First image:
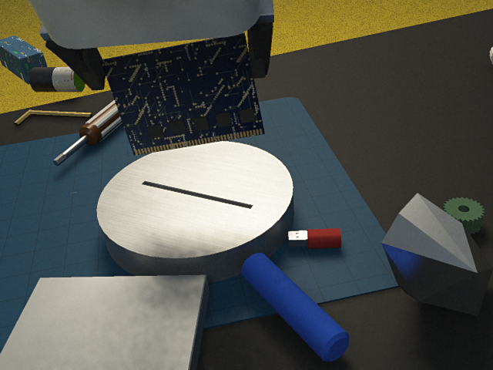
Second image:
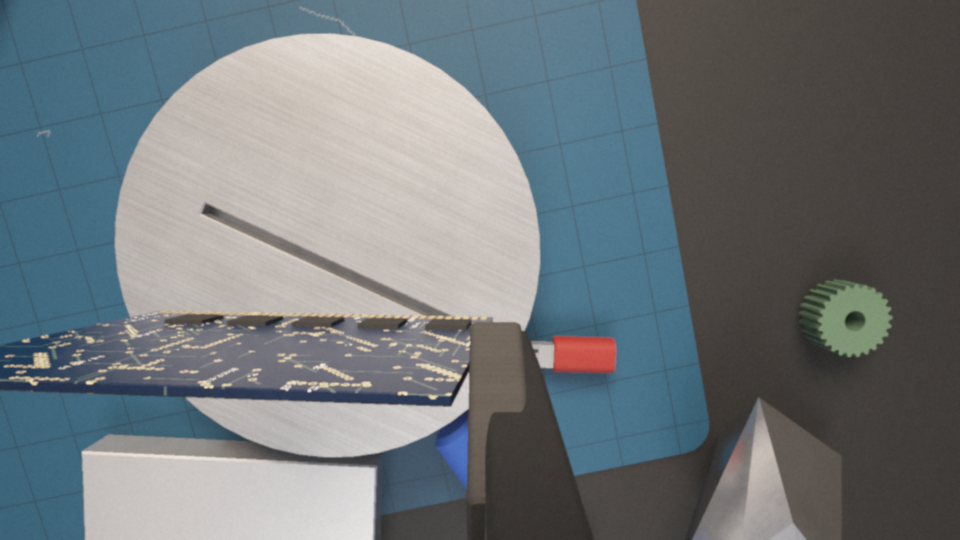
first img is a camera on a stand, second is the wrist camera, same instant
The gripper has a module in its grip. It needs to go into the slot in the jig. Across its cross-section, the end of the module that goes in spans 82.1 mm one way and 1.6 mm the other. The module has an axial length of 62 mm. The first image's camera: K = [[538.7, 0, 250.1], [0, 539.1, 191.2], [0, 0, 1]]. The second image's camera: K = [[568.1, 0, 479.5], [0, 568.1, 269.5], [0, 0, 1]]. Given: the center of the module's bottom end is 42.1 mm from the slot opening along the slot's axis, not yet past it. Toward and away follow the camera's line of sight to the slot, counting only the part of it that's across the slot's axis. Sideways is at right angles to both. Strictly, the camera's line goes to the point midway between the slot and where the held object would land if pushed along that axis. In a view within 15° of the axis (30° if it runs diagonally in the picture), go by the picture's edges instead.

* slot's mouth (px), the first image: (194, 194)
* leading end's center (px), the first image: (198, 144)
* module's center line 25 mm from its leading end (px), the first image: (188, 107)
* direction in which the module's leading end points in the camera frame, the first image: [0.19, 0.83, 0.53]
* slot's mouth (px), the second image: (328, 266)
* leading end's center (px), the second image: (321, 317)
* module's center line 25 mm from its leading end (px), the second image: (272, 336)
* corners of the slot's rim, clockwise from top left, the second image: (205, 203), (454, 317), (449, 327), (200, 214)
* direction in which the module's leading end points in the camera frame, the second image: [0.11, -0.07, 0.99]
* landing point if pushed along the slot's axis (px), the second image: (358, 289)
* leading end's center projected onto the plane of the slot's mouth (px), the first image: (207, 199)
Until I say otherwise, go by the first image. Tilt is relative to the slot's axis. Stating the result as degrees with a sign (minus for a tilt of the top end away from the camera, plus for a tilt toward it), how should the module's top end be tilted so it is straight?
+4°
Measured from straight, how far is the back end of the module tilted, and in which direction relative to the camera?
4°, away from the camera
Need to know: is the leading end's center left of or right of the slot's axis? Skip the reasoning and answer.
right
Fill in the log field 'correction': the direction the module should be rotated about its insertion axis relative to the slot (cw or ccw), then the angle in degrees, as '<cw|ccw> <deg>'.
cw 25
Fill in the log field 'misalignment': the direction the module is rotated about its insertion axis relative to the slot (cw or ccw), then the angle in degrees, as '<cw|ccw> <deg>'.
ccw 25
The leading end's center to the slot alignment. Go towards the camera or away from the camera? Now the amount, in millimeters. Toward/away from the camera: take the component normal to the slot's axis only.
9 mm away
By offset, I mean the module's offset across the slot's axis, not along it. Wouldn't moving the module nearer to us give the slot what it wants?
No
